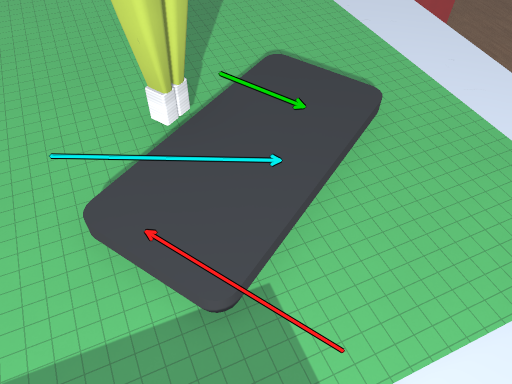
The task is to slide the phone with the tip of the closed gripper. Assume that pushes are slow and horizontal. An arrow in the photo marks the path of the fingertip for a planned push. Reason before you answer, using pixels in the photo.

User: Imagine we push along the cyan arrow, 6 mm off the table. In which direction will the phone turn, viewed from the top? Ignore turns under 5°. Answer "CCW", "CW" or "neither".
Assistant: Center of mass: [254, 150]
Path: [51, 156] to [280, 160]
Looking along the push, its line passes 7 mm right of the center of mass.
Pushing on the right turns it counterclockwise.
Answer: CCW
